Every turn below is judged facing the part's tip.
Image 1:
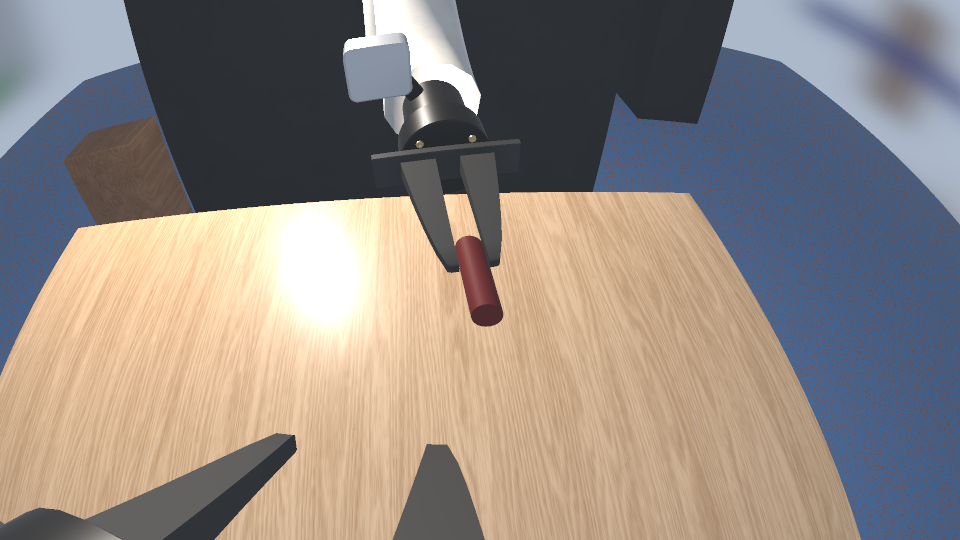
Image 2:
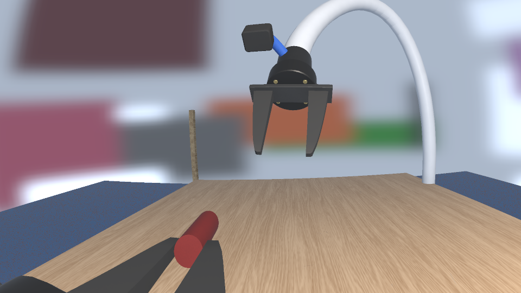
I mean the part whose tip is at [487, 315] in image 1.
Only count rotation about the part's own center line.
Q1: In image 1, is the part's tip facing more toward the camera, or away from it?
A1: toward
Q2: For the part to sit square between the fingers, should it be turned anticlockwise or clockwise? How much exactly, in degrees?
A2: 21 deg clockwise
